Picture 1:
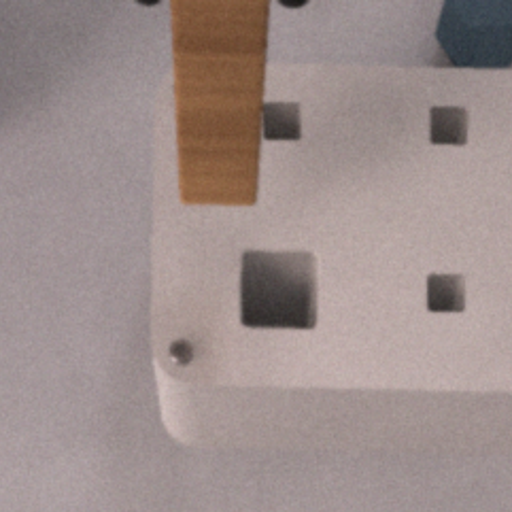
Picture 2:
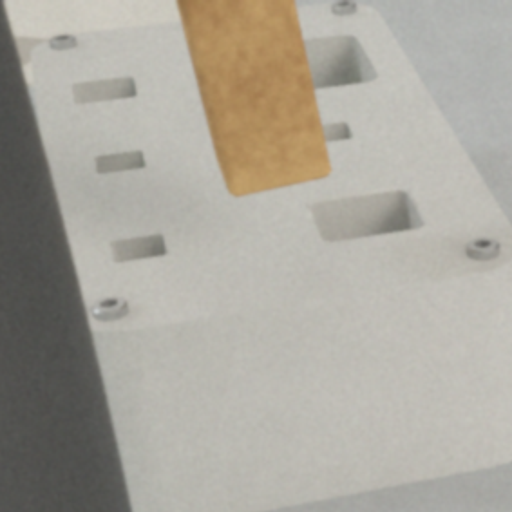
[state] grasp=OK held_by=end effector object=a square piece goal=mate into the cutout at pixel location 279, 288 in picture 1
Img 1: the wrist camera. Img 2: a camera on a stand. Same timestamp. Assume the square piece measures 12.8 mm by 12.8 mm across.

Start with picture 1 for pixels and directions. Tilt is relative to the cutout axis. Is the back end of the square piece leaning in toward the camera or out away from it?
away
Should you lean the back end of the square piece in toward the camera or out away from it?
toward
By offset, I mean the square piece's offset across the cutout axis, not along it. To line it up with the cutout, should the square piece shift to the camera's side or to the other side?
the camera's side
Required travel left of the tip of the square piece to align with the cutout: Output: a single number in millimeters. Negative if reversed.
-12
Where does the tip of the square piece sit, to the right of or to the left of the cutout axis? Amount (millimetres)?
Left, 12 mm
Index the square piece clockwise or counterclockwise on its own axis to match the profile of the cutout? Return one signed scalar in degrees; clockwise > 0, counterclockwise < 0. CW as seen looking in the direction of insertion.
0.7
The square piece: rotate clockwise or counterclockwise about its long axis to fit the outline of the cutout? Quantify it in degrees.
Clockwise, 0.7°
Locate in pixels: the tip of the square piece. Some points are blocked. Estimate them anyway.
(218, 171)
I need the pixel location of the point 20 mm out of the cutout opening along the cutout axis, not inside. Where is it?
(288, 218)
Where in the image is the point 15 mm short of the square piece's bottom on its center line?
(219, 95)
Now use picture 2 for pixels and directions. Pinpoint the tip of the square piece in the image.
(274, 169)
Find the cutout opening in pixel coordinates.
(365, 213)
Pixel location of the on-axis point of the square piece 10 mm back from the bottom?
(256, 93)
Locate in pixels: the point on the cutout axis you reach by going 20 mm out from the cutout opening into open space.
(347, 70)
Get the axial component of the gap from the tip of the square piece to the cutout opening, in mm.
13 mm
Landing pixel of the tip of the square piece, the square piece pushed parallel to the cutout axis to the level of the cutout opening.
(289, 262)
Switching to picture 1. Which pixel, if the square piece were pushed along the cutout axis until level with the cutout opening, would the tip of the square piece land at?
(218, 219)
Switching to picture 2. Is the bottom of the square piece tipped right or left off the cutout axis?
Right
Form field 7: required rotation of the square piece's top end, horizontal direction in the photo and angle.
Right, 4.2°
